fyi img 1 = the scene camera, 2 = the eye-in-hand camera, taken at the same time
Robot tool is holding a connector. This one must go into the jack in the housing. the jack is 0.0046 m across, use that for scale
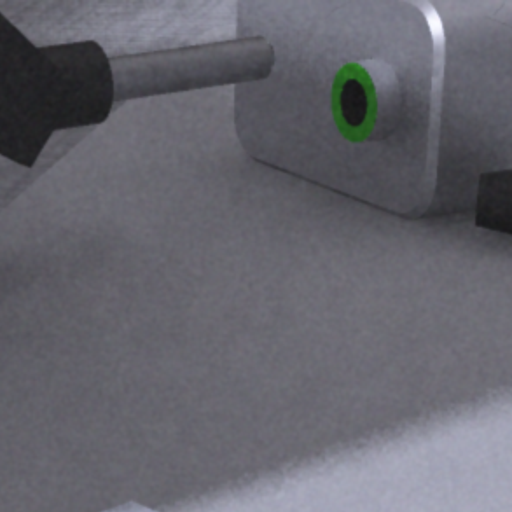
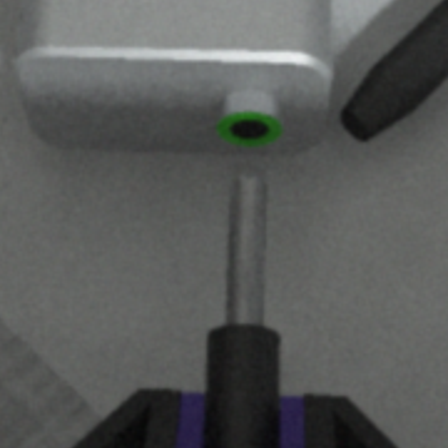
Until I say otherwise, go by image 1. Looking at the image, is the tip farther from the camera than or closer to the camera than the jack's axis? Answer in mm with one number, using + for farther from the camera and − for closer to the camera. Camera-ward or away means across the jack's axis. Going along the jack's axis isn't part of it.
-1.5
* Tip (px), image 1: (266, 56)
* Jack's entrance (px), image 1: (353, 102)
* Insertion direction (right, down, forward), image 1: [0.94, -0.18, 0.30]
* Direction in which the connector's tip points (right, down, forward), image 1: [0.94, -0.19, 0.29]
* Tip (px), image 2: (248, 181)
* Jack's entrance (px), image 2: (249, 129)
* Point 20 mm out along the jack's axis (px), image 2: (244, 288)
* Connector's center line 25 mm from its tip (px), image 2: (241, 401)
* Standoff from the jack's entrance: 9.9 mm
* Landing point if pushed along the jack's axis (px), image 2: (251, 103)
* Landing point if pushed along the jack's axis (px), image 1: (357, 44)
